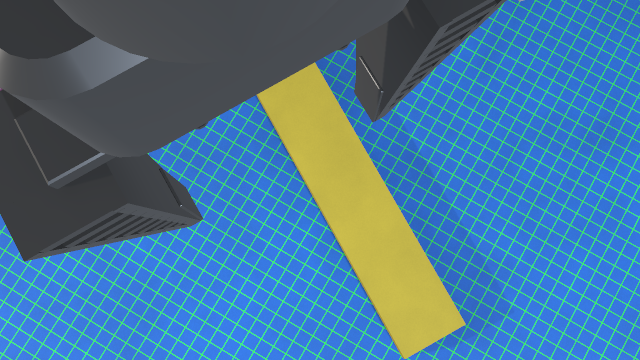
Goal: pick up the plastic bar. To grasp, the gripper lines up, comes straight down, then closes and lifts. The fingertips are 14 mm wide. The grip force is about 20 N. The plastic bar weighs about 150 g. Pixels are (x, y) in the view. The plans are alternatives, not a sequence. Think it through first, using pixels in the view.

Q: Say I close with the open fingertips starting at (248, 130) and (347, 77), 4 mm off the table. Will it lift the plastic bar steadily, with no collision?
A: Way in: clear.
The fingers overlap it by 10 mm from their tips.
Width at the pads: 42 mm
Once gripped, the pads press on it head-on.
Weight: about 150 g
Center of mass: (332, 162), 46 mm horizontally from the middle of where it's gripped
The pads can hold that.
Answer: Yes

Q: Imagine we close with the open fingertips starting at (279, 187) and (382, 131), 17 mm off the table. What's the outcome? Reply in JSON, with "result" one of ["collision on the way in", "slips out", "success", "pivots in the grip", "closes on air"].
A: Way in: clear.
Between the pads: nothing. They close 3 mm short of it.
Answer: {"result": "closes on air"}
